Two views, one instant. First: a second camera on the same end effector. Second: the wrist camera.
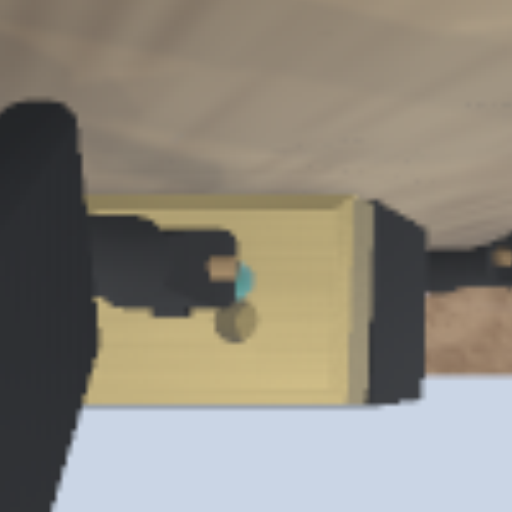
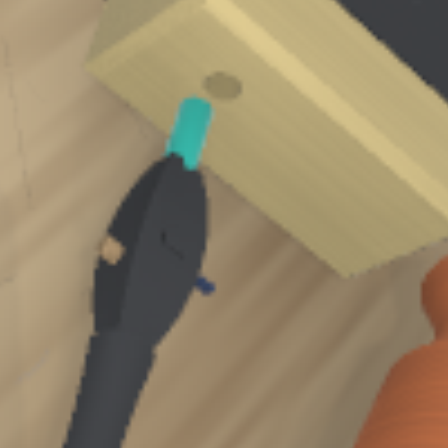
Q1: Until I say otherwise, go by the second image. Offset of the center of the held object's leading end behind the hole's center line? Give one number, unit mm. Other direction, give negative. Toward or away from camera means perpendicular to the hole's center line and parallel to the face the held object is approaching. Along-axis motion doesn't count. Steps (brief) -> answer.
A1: The second image: tip at [196, 108], hole at [223, 86]
The first image: tip at [235, 281], hole at [235, 320]
Let g be the gap along the axis, d the offset away from the second image's camera, and s the offset to the right in the second image
s ≈ -2.2 mm
In the second image it looks 3.3 mm out along the axis: 0.73 g + 0.68 d + 0.01 s = 3.3
In the first image it looks -4.0 mm across the axis (down is positive): -0.78 d + 0.63 s = -4.0
Solving: g = 1.4 mm, d = 3.4 mm
=> 3.4
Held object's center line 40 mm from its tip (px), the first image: [112, 256]
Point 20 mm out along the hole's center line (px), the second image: [184, 215]
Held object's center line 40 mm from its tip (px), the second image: [112, 380]
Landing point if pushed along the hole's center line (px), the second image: [199, 100]
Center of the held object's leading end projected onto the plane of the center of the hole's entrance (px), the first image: [238, 281]
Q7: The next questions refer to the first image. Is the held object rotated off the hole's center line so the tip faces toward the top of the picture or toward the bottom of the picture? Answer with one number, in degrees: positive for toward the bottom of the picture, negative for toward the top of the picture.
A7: 0
